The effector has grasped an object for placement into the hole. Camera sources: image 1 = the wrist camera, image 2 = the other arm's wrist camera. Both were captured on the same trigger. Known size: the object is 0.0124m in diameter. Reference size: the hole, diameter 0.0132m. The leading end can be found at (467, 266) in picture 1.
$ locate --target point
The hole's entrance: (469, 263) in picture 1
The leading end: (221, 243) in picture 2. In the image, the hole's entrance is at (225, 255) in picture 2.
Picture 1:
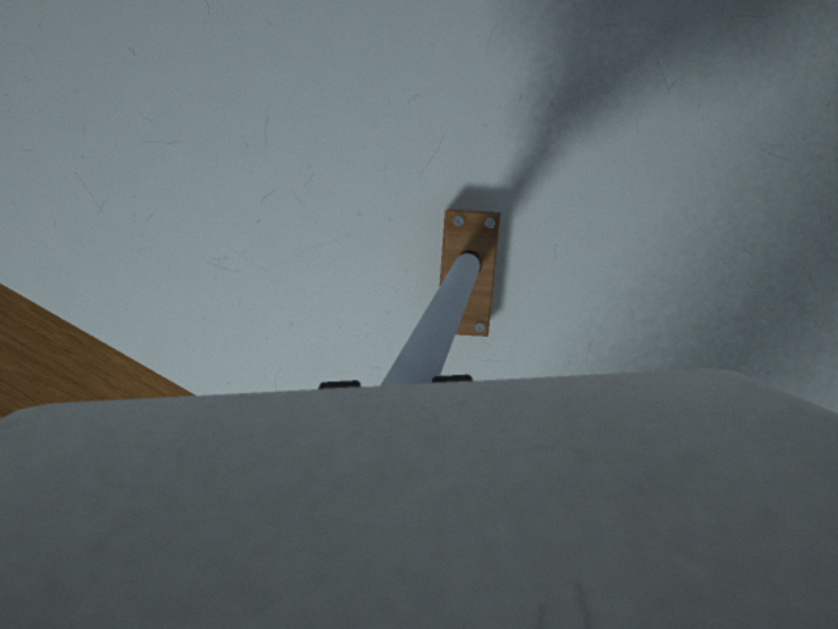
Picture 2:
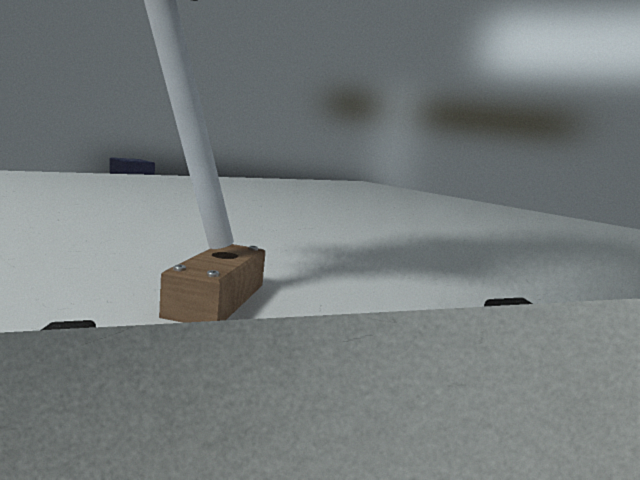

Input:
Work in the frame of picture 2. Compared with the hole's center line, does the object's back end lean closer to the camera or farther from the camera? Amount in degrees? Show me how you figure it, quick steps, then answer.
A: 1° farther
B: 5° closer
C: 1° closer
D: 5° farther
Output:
If it were straight, the object would be seen about 76° from end-on
It's seen about 71° from end-on
Its back end leans 76 - 71 = 5° closer to the camera, so its leading end points farther from the camera
Answer: B
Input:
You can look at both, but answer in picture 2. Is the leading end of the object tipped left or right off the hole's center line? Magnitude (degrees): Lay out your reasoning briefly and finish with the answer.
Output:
Leading end at (221, 243)
50 mm back along its center line: (196, 143)
If it were straight, that would be at (228, 141)
The difference has a component of 32.3 px left
At about 2.23 px/mm, that's 32.3 / 2.23 = 14.5 mm
Its back end leans asin(14.5 / 50) = 17° that way, so its leading end points right
Answer: right, 17°
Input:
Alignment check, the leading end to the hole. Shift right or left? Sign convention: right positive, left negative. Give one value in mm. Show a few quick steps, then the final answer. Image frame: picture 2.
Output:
Leading end at (221, 243), hole at (225, 255)
Gap along the axis ≈ 5.8 mm
Pushed straight in, it lands at (220, 255)
Its miss has a component of 4.5 px left
Scale that way ≈ 2.05 px/mm
Offset = 4.5 / 2.05 = 2.2 mm
Answer: 2.2
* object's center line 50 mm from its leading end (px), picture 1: (449, 301)
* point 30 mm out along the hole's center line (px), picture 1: (479, 269)
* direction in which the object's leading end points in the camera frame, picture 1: [0.24, -0.38, 0.89]
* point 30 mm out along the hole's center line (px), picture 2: (229, 196)
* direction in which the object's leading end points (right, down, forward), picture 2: [0.15, 0.92, 0.35]
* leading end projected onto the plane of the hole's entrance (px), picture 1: (465, 264)
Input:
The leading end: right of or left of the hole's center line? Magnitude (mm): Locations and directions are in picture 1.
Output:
left, 2.1 mm
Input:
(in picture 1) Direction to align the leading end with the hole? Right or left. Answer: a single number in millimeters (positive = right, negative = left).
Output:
2.1
